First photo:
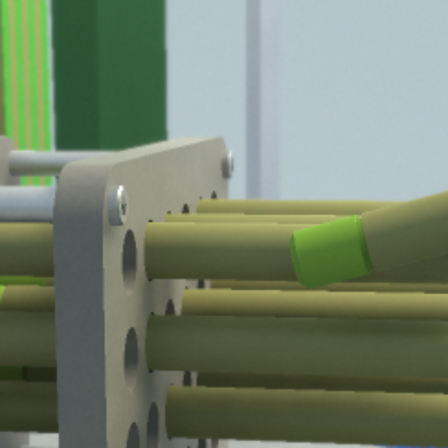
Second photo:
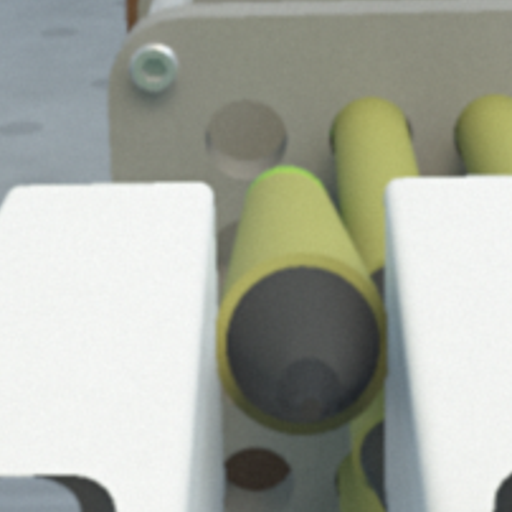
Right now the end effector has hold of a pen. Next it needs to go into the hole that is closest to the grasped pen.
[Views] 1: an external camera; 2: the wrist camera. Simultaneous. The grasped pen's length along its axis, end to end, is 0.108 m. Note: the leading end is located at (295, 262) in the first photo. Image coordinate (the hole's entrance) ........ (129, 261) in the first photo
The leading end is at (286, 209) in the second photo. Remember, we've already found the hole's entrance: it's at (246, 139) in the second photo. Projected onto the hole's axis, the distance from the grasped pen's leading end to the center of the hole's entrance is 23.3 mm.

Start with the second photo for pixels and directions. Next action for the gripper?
Swing the pen's back end 15° farther from the camera, pivoting on its leading end. Shift the pen 4.5 mm left. Then push it straight in.
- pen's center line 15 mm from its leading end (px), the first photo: (398, 235)
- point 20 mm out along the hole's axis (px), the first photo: (268, 264)
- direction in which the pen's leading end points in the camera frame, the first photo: [-0.95, 0.23, 0.22]
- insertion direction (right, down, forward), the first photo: [-0.98, -0.03, 0.18]
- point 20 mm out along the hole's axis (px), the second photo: (242, 197)
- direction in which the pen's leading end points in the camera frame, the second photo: [-0.02, 0.05, 1.00]
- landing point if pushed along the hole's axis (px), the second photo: (285, 140)
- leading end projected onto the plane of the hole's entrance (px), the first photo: (136, 259)
